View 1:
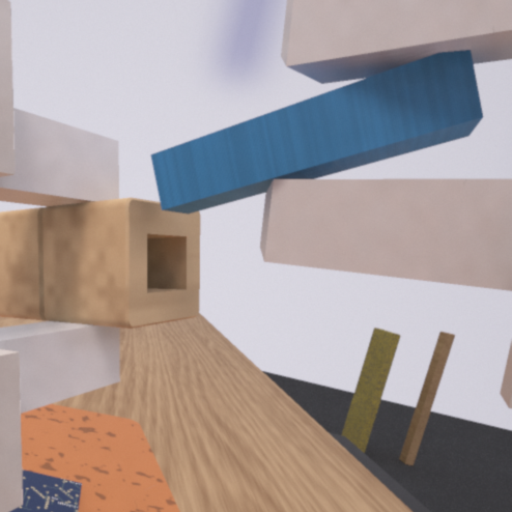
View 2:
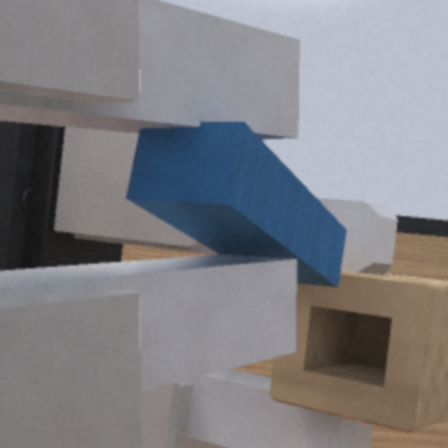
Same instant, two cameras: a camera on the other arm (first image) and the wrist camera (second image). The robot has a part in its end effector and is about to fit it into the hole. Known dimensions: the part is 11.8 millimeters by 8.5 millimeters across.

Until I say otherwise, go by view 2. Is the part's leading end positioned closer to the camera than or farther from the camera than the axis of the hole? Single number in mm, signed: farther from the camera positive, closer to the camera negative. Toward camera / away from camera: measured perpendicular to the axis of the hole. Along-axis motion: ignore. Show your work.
View 2: tip at (303, 255), hole at (346, 345)
View 1: tip at (170, 186), hole at (168, 263)
Let g be the gap along the axis, d the offset away from view 2's camera, and s the offset downward in view 2
s ≈ -13.0 mm
In view 2 it looks 4.8 mm out along the axis: 0.44 g + 0.89 d + 0.11 s = 4.8
In view 1 it looks 0.4 mm out along the axis: 0.85 g - 0.52 d + 0.06 s = 0.4
Solving: g = 4.4 mm, d = 4.8 mm
=> 4.8
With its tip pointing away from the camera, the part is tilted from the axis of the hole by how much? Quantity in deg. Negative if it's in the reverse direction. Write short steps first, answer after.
Tip at (303, 255)
30 mm back along its center line: (221, 190)
If it were straight, that would be at (175, 240)
The difference has a component of 39.3 px closer to the camera
At about 7.16 px/mm, that's 39.3 / 7.16 = 5.5 mm
Its back end leans asin(5.5 / 30) = 11° that way, so its tip points farther from the camera
=> 11
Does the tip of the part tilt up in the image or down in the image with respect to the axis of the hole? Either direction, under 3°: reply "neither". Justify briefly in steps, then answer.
Tip at (303, 255)
30 mm back along its center line: (221, 190)
If it were straight, that would be at (175, 240)
The difference has a component of 48.4 px up in the image
At about 8.86 px/mm, that's 48.4 / 8.86 = 5.5 mm
Its back end leans asin(5.5 / 30) = 11° that way, so its tip points down in the image
=> Down
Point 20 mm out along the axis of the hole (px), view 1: (280, 262)
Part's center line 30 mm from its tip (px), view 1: (381, 120)
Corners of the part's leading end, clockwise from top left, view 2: (271, 224), (346, 229), (338, 287), (261, 280)
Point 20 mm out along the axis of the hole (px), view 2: (276, 351)
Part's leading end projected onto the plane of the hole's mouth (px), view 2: (317, 256)
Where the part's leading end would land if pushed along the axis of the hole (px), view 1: (148, 188)
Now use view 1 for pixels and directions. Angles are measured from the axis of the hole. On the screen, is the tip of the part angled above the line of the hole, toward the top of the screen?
No
